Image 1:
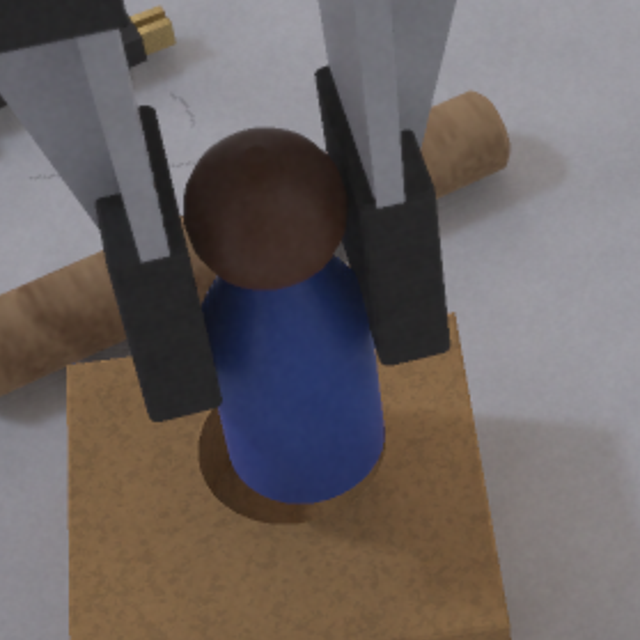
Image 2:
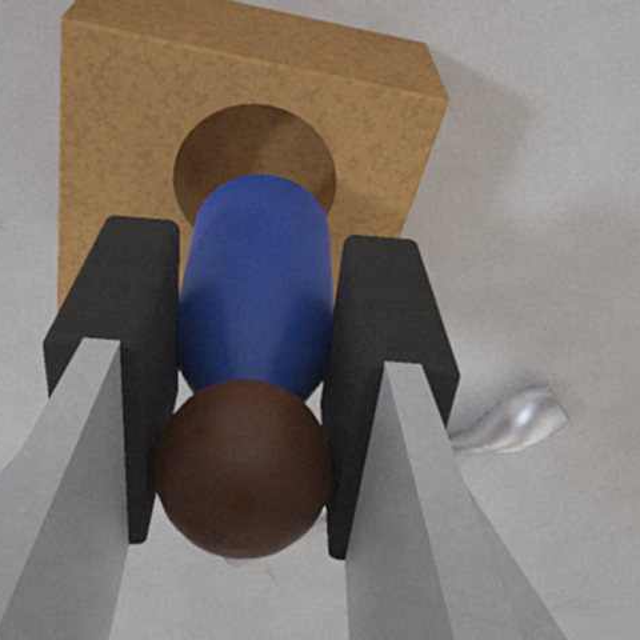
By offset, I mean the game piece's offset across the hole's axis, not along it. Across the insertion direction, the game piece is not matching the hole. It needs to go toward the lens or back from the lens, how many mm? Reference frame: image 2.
Toward the lens, 4 mm.
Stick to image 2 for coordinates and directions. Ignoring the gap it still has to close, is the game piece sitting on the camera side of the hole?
No
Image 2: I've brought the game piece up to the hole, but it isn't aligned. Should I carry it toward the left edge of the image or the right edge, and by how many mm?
The left edge, 2 mm
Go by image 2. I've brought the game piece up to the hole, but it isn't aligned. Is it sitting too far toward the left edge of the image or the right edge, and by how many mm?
The right edge, 2 mm
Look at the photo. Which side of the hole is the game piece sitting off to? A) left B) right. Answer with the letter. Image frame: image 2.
B
